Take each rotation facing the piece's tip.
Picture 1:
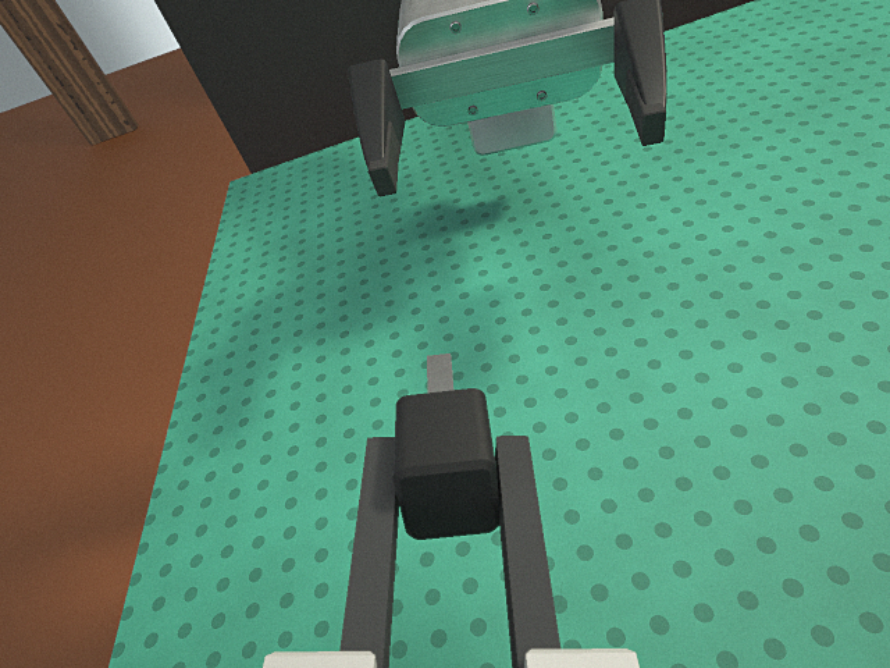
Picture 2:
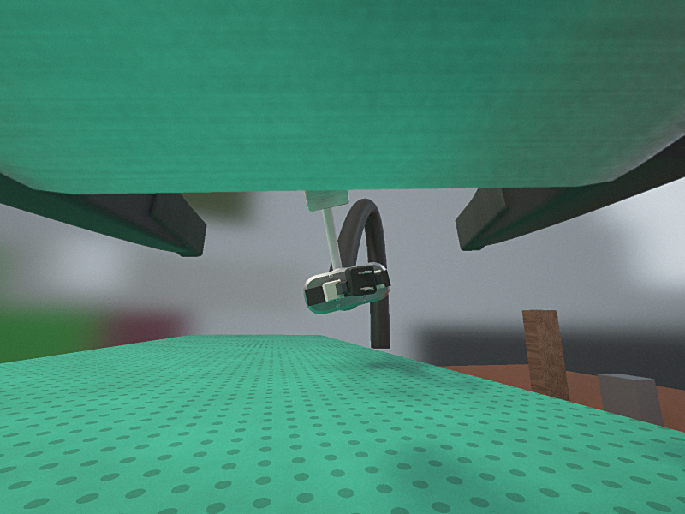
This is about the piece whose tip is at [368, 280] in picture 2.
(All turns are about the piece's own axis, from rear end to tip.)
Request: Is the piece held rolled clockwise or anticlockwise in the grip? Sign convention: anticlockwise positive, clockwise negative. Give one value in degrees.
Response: -5.5
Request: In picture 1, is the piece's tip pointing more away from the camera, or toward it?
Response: Away
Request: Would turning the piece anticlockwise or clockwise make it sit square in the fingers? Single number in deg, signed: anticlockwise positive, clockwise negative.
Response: 5.5
